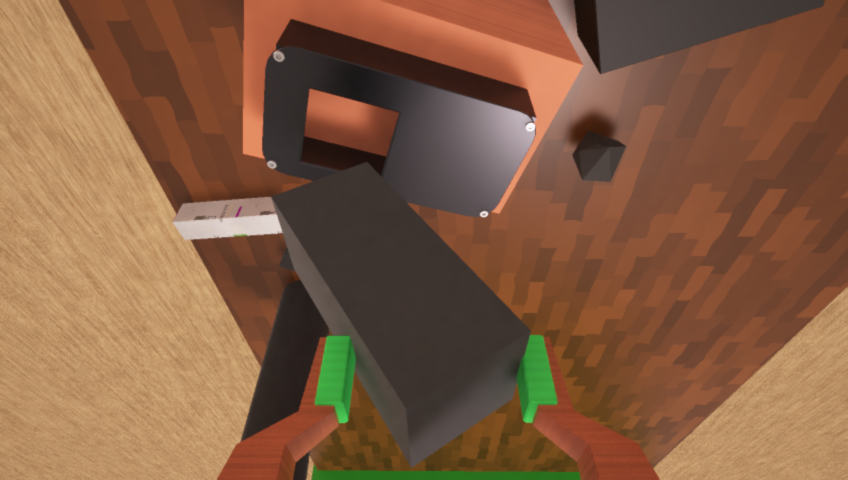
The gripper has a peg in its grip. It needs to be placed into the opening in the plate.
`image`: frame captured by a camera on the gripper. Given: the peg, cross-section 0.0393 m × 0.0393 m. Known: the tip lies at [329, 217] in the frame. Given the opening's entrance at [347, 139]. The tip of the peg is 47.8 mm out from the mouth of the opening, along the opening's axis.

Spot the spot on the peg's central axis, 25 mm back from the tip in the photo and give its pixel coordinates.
[356, 253]
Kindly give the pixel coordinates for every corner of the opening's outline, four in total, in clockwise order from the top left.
[309, 89], [398, 113], [379, 181], [300, 162]
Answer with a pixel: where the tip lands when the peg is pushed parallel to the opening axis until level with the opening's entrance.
[344, 150]
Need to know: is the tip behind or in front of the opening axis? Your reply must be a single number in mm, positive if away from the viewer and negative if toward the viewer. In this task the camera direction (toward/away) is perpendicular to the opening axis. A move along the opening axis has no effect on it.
6.5
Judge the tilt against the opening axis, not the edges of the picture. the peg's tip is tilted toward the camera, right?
no
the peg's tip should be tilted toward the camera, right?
yes
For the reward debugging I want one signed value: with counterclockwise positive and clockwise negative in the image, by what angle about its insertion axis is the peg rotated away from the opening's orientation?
17°
